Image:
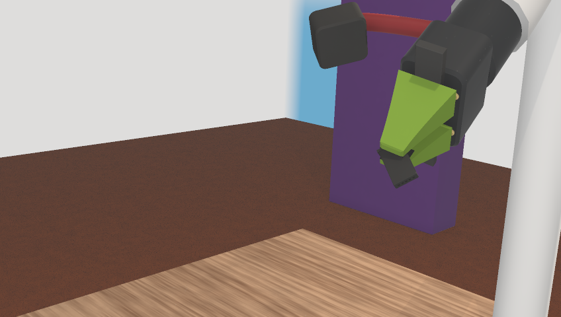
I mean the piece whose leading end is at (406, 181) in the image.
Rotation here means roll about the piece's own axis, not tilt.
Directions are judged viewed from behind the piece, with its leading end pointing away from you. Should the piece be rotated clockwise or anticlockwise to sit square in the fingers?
anticlockwise
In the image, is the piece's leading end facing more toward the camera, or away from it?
toward
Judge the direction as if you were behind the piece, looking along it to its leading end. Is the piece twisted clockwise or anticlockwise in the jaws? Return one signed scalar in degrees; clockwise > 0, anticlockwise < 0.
22
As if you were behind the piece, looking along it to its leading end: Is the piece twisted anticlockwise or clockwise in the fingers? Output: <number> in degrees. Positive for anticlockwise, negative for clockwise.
-22
